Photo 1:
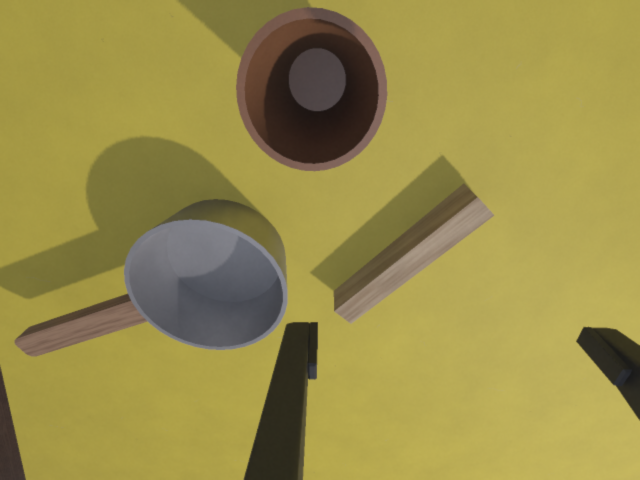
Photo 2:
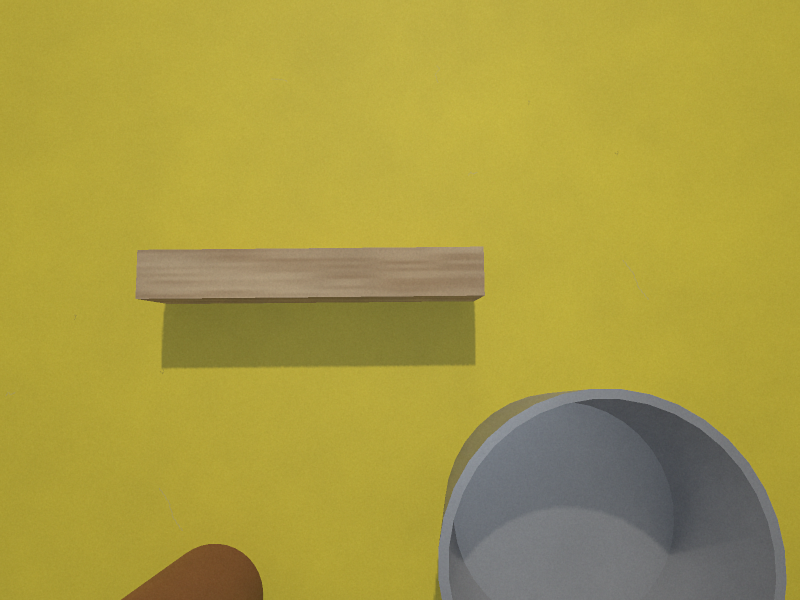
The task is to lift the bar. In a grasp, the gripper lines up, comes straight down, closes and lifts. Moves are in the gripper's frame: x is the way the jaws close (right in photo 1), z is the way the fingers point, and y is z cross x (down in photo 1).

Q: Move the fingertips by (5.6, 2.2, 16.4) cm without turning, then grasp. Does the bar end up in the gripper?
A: No
